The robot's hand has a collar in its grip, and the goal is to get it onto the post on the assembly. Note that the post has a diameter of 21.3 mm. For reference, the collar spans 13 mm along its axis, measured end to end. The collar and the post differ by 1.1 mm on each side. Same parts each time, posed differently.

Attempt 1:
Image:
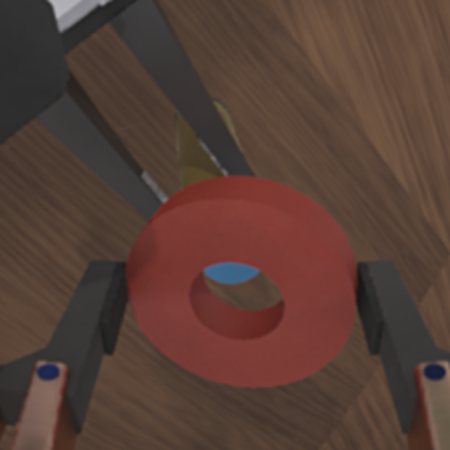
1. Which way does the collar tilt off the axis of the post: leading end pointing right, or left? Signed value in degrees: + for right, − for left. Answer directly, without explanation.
+19.0
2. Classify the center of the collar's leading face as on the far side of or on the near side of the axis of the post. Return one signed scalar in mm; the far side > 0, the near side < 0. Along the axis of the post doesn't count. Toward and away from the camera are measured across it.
-14.3
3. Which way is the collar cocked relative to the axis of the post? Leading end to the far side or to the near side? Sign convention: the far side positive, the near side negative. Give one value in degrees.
+4.8
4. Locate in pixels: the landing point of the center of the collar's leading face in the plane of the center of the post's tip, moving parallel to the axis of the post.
(231, 216)
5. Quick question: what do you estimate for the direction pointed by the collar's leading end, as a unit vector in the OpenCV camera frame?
[0.20, -0.24, 0.95]

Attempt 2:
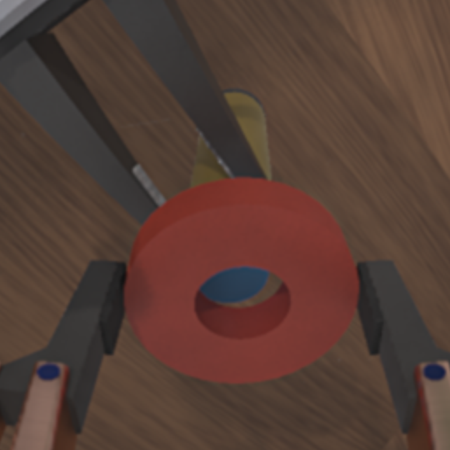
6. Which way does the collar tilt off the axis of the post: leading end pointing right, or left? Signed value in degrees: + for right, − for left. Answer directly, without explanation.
-3.5
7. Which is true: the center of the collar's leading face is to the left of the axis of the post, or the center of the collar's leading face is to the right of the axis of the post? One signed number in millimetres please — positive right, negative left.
+2.9
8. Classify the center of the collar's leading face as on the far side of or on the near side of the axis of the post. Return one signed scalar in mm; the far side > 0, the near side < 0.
-1.1
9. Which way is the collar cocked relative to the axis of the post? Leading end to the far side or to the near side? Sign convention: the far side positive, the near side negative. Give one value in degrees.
-3.1
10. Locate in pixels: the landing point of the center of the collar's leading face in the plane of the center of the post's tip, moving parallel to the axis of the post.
(239, 268)
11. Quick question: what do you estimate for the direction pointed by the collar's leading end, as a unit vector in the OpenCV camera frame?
[-0.06, -0.30, 0.95]

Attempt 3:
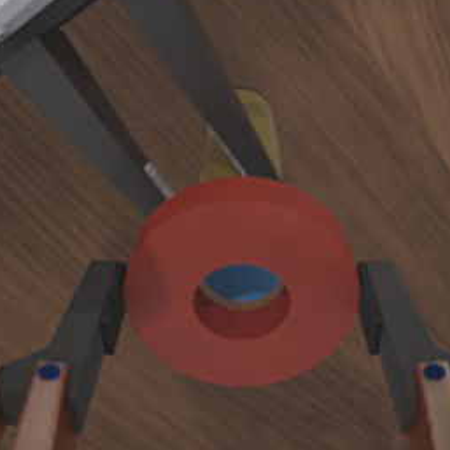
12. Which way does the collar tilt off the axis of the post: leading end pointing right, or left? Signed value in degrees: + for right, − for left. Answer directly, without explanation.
0.0
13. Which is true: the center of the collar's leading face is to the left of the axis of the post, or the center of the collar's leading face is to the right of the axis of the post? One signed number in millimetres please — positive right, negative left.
0.0
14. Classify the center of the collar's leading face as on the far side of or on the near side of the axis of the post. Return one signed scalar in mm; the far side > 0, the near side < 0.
0.0
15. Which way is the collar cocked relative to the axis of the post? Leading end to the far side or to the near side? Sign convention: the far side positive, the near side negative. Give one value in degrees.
0.0
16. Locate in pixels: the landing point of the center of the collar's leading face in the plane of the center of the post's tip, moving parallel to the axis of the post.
(241, 269)
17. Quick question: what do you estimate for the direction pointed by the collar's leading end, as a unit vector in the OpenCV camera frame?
[0.00, -0.25, 0.97]
